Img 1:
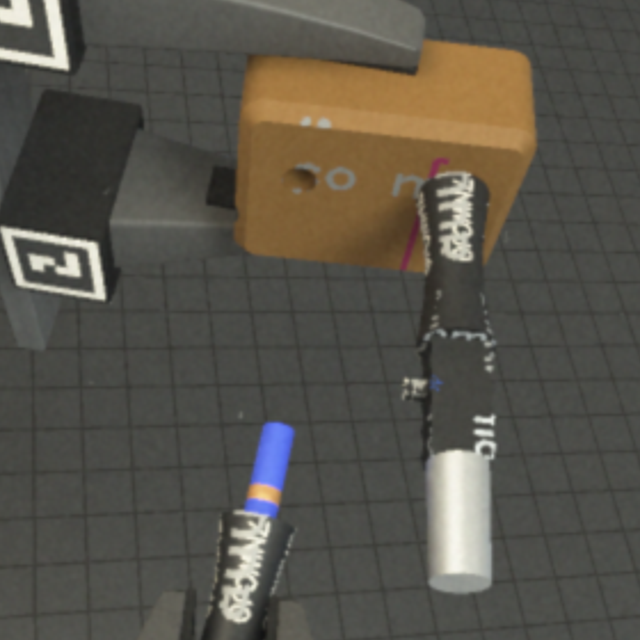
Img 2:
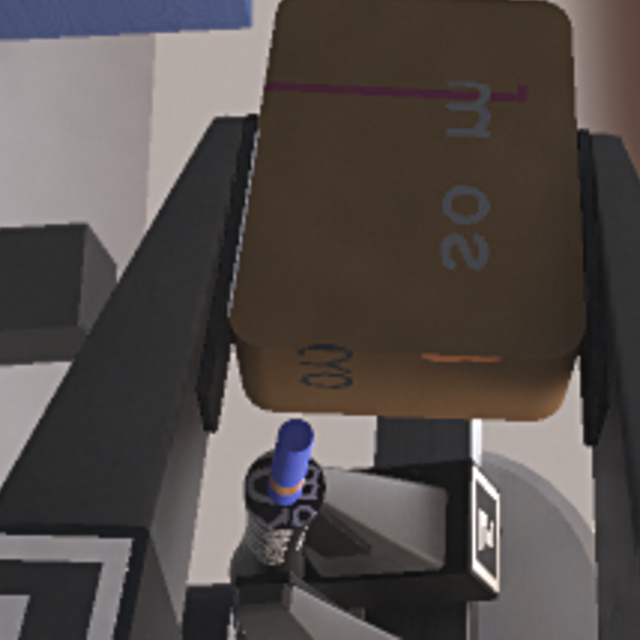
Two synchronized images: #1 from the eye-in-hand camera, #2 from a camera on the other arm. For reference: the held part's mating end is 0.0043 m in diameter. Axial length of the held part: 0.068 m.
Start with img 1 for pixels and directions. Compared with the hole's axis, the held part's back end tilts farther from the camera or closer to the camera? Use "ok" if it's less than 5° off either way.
Farther

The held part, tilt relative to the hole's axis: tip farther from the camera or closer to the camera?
Closer

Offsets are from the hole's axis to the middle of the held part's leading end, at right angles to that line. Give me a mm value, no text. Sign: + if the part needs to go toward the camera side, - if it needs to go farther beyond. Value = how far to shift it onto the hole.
16

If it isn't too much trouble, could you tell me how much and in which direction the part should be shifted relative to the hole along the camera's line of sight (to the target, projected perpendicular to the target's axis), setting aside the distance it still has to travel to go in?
16 mm toward the camera
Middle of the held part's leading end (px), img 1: [279, 428]
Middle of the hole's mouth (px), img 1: [299, 180]
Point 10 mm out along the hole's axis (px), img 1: [294, 239]
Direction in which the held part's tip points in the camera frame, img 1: [0.20, -0.92, 0.34]
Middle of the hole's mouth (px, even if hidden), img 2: [442, 336]
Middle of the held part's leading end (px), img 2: [296, 435]
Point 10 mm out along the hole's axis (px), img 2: [438, 377]
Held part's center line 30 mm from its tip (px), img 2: [272, 543]
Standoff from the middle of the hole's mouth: 30 mm
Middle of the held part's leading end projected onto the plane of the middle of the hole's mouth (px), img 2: [282, 324]
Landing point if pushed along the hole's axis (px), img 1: [293, 253]
